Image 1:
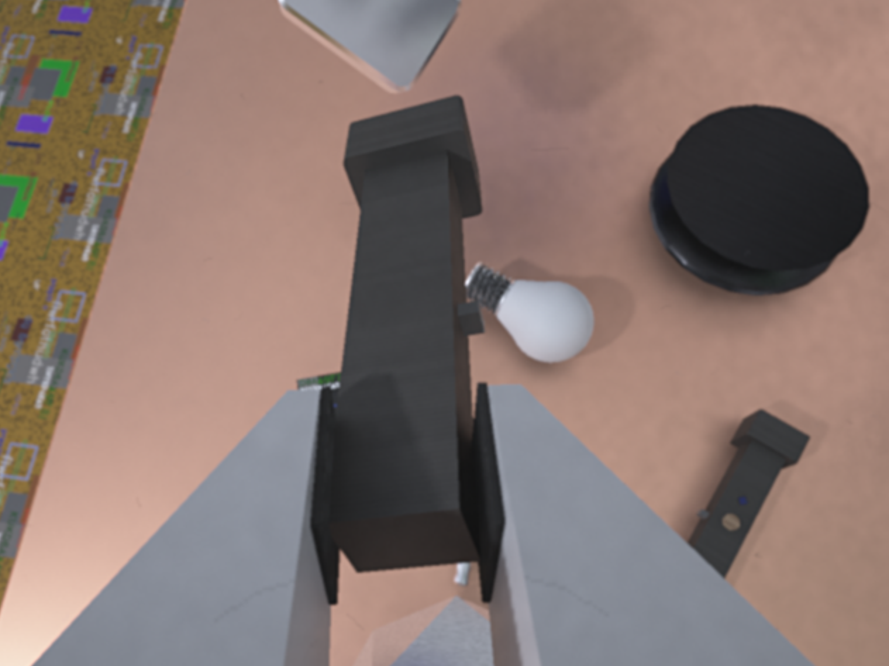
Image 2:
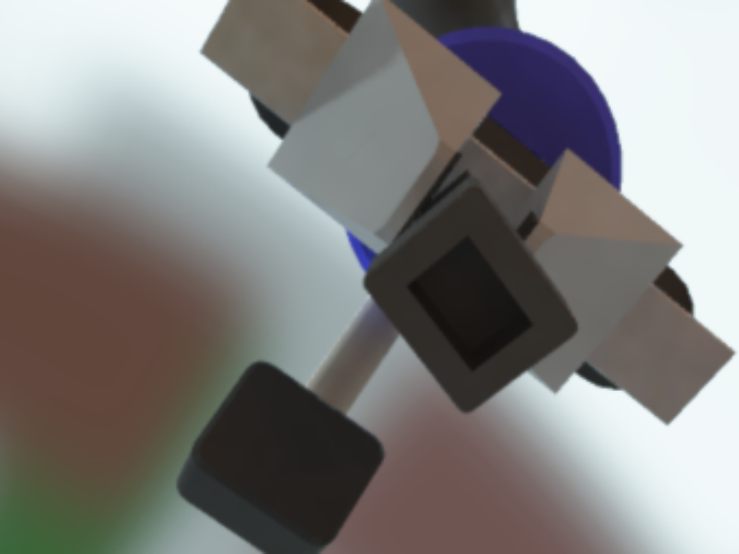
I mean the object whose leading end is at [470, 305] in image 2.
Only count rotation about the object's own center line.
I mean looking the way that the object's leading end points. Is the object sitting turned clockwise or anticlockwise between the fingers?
Anticlockwise
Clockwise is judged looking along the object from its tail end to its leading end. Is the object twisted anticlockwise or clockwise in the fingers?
Anticlockwise
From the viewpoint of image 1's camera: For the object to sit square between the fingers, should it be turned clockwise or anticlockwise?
Clockwise
